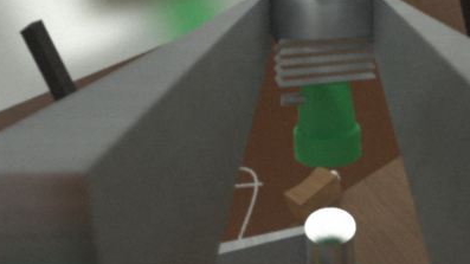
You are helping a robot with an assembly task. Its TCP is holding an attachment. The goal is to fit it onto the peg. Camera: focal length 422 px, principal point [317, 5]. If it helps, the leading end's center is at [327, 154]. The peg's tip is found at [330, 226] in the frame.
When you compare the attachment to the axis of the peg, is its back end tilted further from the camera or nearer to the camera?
further
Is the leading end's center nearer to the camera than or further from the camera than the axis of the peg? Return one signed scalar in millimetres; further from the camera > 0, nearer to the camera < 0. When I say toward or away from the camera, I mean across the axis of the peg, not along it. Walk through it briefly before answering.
Leading end at [327, 154], peg at [330, 226]
Gap along the axis ≈ 21.9 mm
Pushed straight on, it lands at [330, 208]
Its miss has a component of 17.9 px further from the camera
Scale that way ≈ 2.11 px/mm
Offset = 17.9 / 2.11 = 8.5 mm
So: +8.5
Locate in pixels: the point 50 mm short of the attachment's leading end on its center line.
[321, 8]
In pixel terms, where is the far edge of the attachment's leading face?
[327, 141]
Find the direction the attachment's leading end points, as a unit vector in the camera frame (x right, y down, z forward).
[0.05, 1.00, 0.04]
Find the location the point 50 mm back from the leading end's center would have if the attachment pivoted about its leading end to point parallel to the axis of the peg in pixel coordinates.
[322, 13]
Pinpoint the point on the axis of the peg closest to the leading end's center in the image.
[327, 169]
